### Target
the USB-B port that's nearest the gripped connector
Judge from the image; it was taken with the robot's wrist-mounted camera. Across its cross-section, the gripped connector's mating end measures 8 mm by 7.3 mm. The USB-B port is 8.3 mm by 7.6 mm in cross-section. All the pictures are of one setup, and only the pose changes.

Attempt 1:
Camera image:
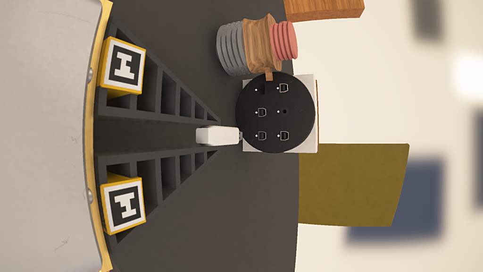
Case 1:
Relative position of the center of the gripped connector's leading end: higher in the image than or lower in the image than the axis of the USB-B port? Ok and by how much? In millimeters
0.0 mm

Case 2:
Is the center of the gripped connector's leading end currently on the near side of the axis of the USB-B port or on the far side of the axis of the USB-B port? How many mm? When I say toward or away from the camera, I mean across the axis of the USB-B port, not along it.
0.0 mm

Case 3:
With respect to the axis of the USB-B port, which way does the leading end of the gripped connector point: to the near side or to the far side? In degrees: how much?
0°

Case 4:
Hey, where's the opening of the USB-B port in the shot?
(262, 135)

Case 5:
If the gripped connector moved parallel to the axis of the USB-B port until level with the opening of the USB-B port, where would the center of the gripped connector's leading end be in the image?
(262, 135)

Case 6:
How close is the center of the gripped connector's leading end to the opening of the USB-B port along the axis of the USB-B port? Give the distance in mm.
Hard to tell at this size: probably 49 to 72 mm. A closer look would settle it.

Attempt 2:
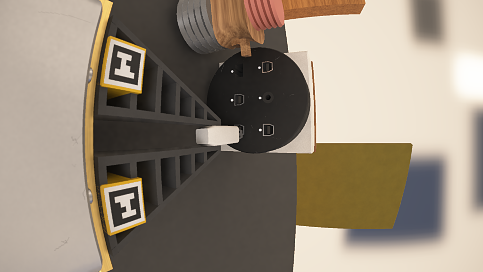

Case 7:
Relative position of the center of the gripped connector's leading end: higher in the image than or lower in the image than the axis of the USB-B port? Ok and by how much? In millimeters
Lower, 3.2 mm

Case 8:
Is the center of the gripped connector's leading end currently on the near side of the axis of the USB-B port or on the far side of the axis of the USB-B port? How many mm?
Near side, 0.8 mm

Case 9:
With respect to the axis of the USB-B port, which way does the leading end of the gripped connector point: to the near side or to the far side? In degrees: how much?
0°

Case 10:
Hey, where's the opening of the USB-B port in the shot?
(239, 130)

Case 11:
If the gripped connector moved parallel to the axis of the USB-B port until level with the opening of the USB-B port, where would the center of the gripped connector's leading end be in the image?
(240, 134)

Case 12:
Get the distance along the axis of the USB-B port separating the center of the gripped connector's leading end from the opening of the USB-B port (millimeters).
2.7 mm

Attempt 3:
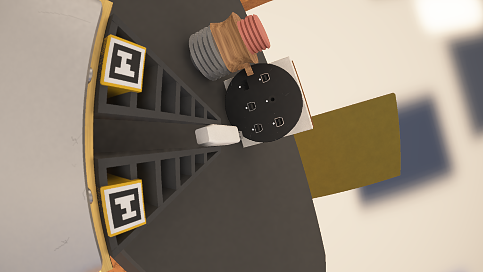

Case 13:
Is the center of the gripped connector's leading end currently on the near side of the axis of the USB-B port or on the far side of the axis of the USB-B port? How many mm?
Near side, 1.9 mm

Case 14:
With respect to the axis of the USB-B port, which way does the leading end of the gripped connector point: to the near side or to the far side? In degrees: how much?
Near side, 1°

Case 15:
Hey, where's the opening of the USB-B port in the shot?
(258, 127)

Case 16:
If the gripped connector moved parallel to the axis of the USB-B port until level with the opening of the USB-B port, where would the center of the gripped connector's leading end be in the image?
(260, 127)

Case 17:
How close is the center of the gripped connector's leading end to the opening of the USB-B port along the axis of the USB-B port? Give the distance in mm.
Hard to tell at this size: probably 55 to 79 mm. A closer look would settle it.

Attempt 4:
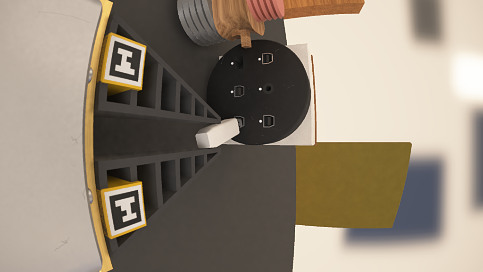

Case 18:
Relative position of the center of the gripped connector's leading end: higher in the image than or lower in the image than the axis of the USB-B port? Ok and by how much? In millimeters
Lower, 1.4 mm

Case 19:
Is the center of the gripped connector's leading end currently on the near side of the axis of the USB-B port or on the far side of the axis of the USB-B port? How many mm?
0.0 mm

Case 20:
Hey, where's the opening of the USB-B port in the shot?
(239, 121)

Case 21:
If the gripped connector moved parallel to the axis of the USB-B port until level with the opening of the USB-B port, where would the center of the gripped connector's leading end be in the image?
(239, 123)

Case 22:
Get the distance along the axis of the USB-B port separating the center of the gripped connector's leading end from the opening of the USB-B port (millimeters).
1.8 mm
